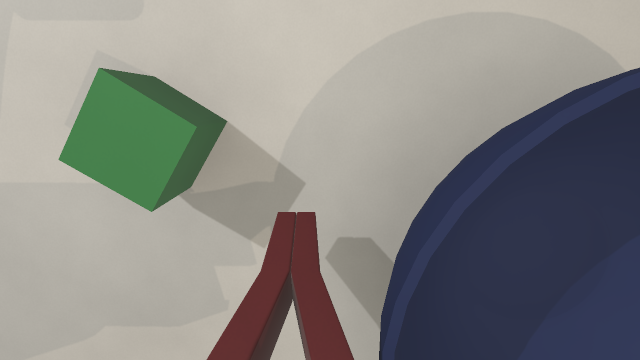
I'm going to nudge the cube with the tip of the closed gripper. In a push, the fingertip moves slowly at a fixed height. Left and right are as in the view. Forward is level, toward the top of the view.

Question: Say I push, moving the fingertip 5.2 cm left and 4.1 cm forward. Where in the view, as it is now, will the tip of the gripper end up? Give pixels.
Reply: (147, 118)

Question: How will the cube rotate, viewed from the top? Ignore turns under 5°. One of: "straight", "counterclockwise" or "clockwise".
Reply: counterclockwise
